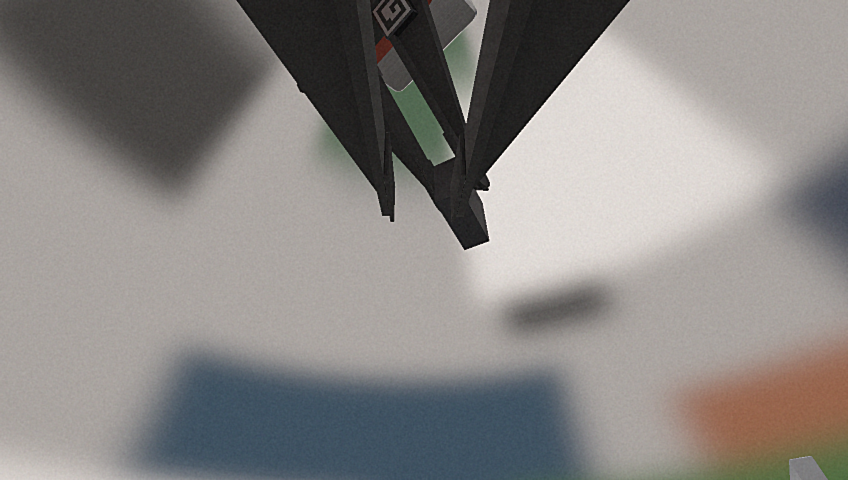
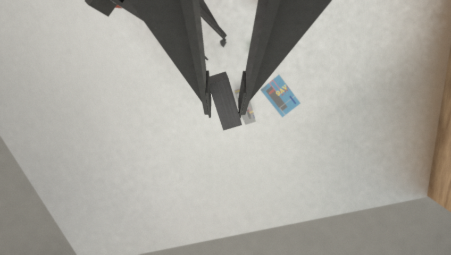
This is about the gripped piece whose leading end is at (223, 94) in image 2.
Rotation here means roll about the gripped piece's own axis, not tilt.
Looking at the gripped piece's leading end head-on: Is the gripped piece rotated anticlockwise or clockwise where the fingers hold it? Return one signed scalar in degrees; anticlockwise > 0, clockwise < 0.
-17

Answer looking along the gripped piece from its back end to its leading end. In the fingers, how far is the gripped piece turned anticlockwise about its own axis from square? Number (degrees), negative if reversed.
17

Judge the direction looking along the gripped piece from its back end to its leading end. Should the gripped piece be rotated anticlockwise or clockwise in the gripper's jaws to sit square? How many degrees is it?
Clockwise, 17°

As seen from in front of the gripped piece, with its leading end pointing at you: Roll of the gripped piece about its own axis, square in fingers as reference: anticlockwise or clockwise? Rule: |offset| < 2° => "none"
Clockwise
